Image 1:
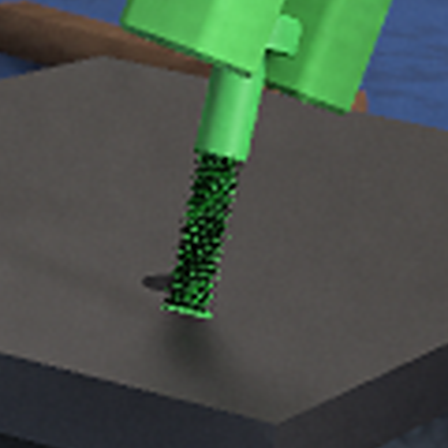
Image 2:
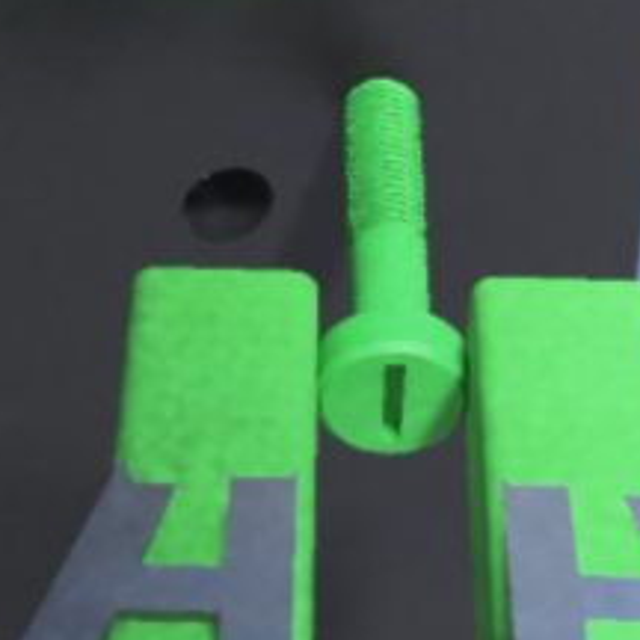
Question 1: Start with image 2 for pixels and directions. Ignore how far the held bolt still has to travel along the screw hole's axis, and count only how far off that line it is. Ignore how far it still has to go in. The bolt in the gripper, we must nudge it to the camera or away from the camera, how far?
Away from the camera, 2 mm.
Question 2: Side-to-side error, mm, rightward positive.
10 mm
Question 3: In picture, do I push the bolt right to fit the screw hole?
No
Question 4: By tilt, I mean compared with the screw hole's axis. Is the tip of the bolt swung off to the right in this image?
Yes.
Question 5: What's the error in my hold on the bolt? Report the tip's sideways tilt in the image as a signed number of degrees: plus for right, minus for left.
15°
